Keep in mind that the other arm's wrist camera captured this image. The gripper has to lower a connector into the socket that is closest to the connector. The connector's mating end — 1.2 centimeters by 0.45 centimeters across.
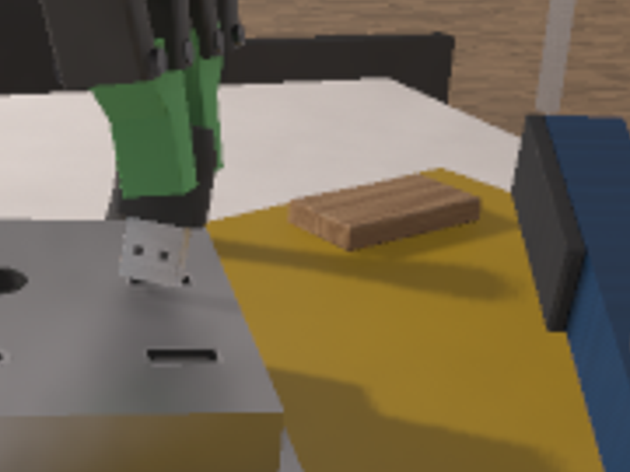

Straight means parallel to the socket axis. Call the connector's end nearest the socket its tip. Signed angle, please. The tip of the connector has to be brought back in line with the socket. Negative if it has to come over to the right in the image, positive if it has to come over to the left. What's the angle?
-6°

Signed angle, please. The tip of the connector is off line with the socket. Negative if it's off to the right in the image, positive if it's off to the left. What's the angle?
6°

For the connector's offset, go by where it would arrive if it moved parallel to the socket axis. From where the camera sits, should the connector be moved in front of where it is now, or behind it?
behind

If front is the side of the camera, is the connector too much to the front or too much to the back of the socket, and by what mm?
Too much to the front, 5.8 mm.

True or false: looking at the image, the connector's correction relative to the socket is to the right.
True

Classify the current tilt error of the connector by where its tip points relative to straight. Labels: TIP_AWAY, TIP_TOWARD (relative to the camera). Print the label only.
TIP_TOWARD

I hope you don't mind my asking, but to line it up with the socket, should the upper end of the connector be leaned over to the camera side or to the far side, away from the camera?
Camera side
